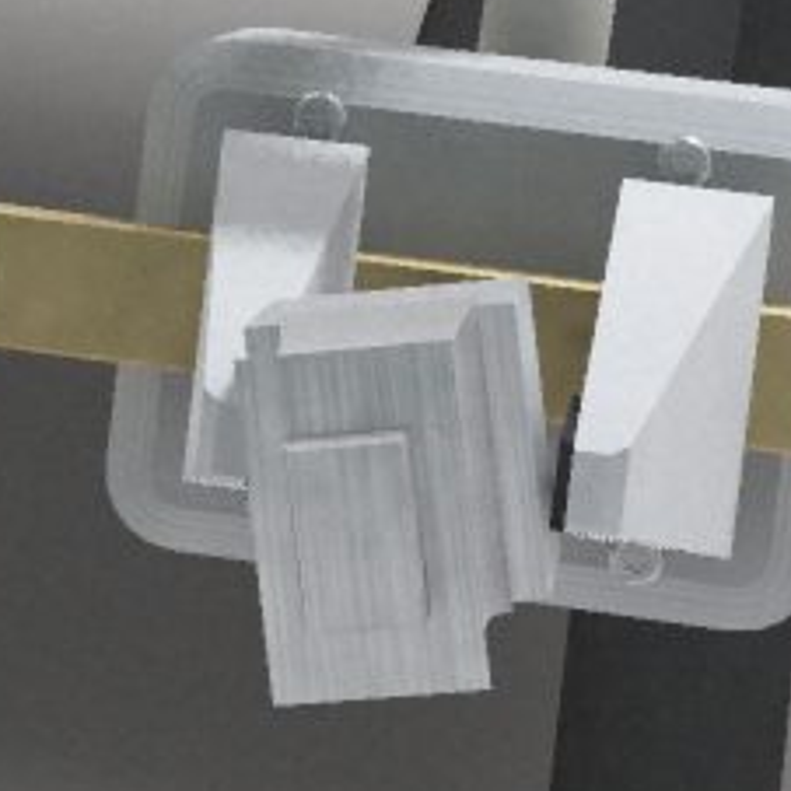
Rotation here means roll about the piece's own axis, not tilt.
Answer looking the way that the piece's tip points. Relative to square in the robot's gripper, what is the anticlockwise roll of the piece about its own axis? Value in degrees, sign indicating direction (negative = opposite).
-13

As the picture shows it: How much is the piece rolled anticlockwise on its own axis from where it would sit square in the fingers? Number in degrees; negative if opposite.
+13

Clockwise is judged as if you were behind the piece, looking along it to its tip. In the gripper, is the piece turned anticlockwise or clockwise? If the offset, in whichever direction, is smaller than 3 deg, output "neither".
Clockwise
